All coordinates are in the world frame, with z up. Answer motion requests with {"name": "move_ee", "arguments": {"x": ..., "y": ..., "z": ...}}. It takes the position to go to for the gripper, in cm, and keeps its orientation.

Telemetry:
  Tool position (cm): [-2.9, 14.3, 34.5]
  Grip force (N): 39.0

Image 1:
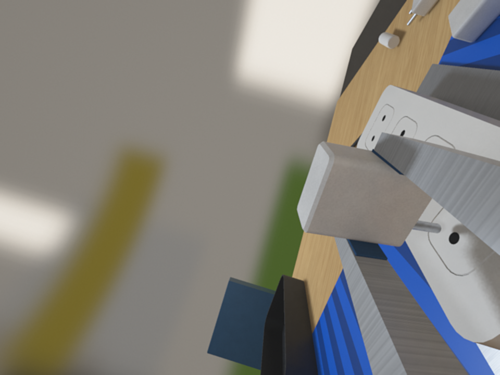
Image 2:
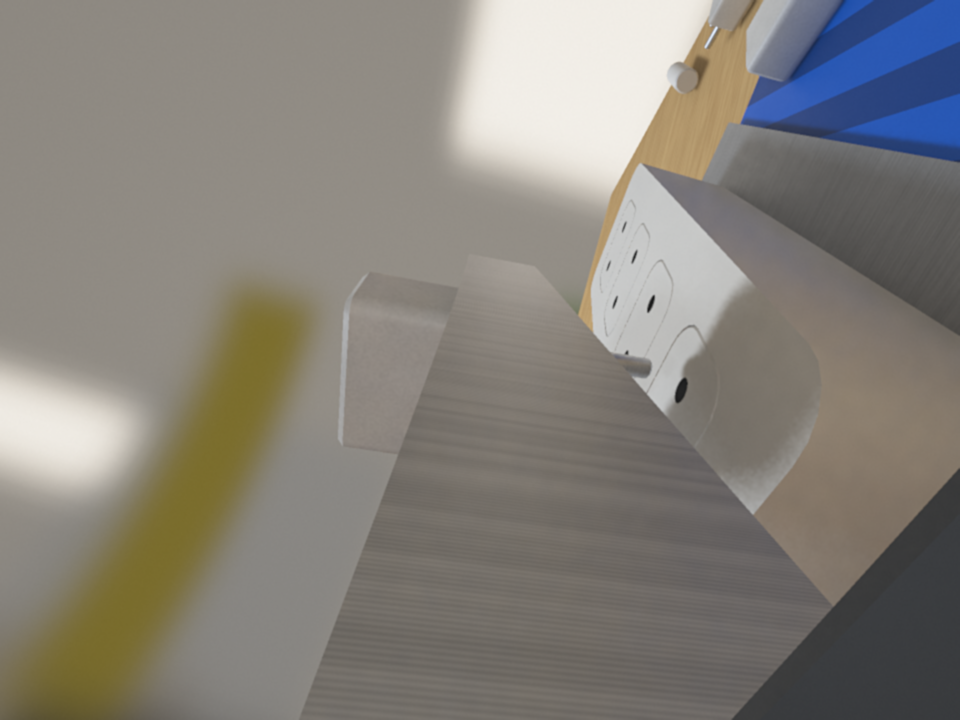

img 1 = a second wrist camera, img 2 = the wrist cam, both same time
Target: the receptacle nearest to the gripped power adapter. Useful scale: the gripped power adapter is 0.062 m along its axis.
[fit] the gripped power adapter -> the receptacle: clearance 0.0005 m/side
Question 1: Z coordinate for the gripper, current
34.5
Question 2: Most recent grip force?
39.0 N
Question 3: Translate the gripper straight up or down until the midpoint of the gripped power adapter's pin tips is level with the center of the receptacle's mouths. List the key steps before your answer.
Now at [-2.9, 14.3, 34.5]
Move by [0.0, 0.0, -0.6]
x: -2.9 + 0.0 = -2.9
y: 14.3 + 0.0 = 14.3
z: 34.5 - 0.6 = 33.9
So: {"name": "move_ee", "arguments": {"x": -2.9, "y": 14.3, "z": 33.9}}
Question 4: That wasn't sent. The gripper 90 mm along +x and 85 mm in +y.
{"name": "move_ee", "arguments": {"x": 6.1, "y": 22.8, "z": 34.5}}
